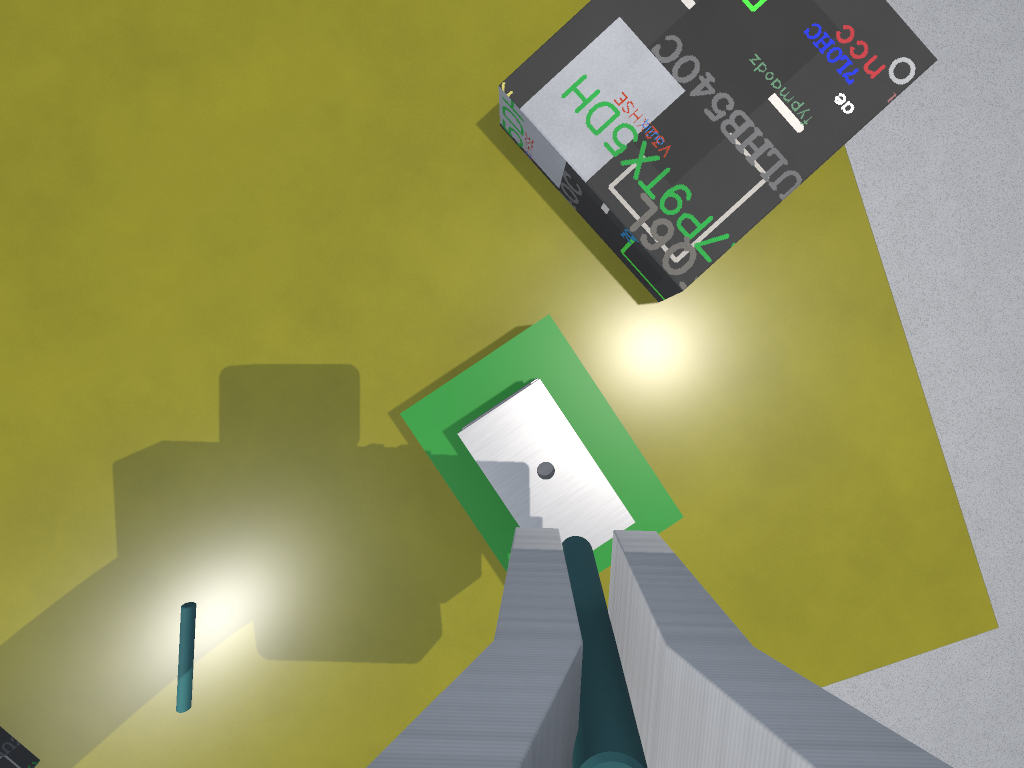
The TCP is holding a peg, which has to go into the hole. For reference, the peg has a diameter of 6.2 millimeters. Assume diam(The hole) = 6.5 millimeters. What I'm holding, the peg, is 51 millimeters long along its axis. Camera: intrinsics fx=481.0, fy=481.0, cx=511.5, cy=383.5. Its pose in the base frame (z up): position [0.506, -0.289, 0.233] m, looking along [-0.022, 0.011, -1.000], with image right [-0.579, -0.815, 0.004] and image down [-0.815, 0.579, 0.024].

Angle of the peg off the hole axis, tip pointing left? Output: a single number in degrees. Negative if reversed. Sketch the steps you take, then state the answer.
Tip at (575, 551)
30 mm back along its center line: (590, 642)
If it were straight, that would be at (609, 642)
The difference has a component of 19.0 px left
At about 8.13 px/mm, that's 19.0 / 8.13 = 2.3 mm
Its tail end leans asin(2.3 / 30) = 4° that way, so its tip points right
Answer: -4
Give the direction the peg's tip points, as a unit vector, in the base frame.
[-0.04, -0.06, -1.00]
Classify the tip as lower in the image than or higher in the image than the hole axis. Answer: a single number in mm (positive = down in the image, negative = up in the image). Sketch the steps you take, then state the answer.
Tip at (575, 551), hole at (545, 470)
Gap along the axis ≈ 84.1 mm
Pushed straight in, it lands at (543, 464)
Its miss has a component of 6.2 px up in the image
Scale that way ≈ 2.76 px/mm
Offset = 6.2 / 2.76 = 2.2 mm
Answer: -2.2
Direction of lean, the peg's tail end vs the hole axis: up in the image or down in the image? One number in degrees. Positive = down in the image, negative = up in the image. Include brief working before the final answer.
Tip at (575, 551)
30 mm back along its center line: (590, 642)
If it were straight, that would be at (609, 642)
The difference has a component of 0.1 px down in the image
At about 8.03 px/mm, that's 0.1 / 8.03 = 0.0 mm
Its tail end leans asin(0.0 / 30) = 0° that way
Answer: 0
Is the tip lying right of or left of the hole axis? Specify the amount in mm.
0.7 mm left
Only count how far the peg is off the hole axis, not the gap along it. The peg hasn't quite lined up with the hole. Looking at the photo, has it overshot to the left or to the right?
It has overshot to the left.
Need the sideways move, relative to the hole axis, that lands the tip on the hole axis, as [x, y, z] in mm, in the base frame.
[-2.2, 0.7, 0.0]
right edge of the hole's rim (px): (554, 470)
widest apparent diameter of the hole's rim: 18 px
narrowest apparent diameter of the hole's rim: 18 px
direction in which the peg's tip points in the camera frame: [0.07, -0.02, 1.00]
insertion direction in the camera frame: [0.00, -0.02, 1.00]
